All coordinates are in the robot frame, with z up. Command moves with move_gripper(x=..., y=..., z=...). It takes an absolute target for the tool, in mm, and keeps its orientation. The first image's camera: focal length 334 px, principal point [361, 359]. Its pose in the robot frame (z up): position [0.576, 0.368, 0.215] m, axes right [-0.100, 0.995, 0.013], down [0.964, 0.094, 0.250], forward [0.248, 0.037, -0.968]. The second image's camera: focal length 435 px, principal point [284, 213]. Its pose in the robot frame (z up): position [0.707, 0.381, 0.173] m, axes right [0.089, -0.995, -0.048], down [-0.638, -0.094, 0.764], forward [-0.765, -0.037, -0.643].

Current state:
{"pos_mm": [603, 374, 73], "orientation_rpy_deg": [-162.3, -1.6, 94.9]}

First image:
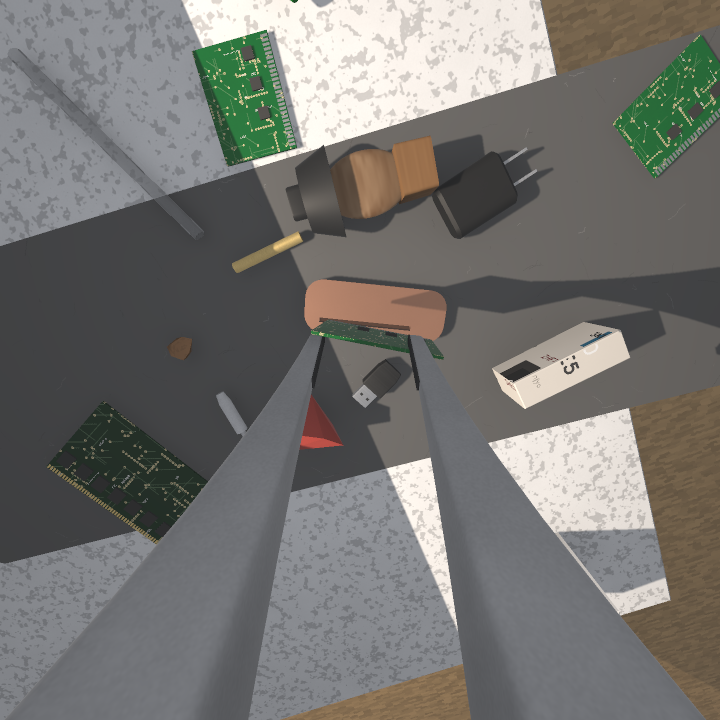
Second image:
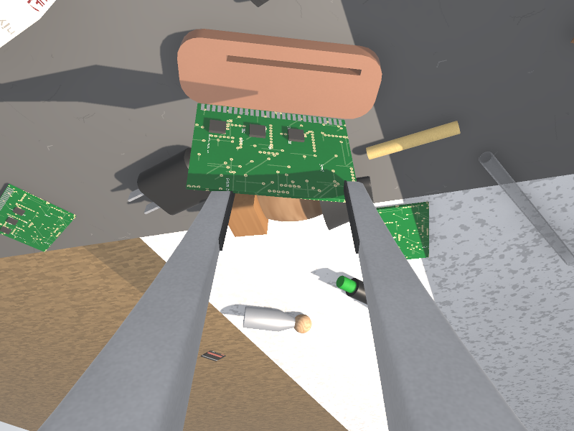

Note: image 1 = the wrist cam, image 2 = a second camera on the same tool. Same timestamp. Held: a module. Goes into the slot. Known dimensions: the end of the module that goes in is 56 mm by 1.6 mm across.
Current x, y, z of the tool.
[603, 374, 73]
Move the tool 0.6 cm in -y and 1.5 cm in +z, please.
move_gripper(x=603, y=368, z=88)
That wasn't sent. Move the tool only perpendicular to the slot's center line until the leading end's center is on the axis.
move_gripper(x=605, y=367, z=73)
